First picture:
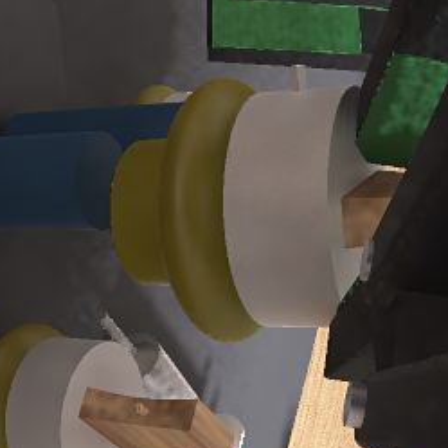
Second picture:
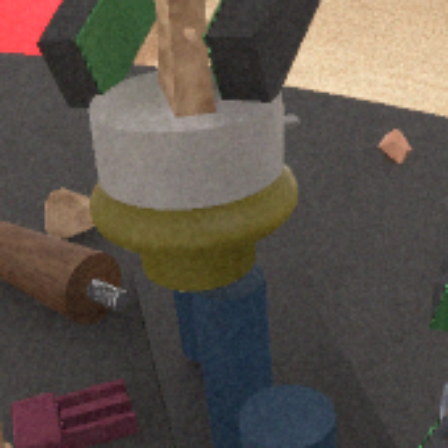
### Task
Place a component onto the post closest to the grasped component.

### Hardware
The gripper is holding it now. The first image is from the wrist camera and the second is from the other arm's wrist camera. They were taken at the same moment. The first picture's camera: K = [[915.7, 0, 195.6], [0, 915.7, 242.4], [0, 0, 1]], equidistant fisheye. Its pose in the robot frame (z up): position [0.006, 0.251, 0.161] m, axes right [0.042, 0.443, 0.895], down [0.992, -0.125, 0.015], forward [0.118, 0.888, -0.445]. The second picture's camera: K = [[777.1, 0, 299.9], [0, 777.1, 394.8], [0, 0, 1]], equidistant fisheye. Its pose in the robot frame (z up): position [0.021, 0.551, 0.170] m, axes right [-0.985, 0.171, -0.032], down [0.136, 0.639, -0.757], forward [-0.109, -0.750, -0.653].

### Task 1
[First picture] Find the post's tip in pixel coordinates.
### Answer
(102, 180)

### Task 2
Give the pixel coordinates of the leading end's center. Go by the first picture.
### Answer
(145, 212)

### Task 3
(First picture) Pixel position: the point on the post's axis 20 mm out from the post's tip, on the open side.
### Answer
(200, 178)

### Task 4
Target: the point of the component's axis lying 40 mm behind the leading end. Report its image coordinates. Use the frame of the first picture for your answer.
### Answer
(360, 206)

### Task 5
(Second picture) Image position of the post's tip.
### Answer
(227, 278)

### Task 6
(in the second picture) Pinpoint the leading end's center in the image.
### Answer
(199, 260)

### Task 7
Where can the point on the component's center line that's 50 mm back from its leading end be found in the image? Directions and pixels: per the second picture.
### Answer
(181, 51)

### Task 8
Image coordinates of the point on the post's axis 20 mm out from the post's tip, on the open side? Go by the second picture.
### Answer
(220, 204)

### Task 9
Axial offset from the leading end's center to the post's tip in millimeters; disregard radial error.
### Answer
7.5 mm

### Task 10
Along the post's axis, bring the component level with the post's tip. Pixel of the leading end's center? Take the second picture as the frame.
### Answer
(202, 287)

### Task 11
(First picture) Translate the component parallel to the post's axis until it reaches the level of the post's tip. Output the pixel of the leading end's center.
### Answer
(110, 212)

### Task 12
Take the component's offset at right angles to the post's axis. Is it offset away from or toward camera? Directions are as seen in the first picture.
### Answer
Away

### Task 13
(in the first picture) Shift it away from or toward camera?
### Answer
Toward

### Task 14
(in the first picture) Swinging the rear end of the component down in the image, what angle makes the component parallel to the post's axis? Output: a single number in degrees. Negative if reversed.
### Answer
1

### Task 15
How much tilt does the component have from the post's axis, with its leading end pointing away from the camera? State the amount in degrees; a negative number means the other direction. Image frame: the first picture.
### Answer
-1

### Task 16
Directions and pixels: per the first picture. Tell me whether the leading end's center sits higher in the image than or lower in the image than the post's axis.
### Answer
Lower

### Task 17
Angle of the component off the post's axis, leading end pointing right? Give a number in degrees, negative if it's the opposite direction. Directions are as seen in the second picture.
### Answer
-1
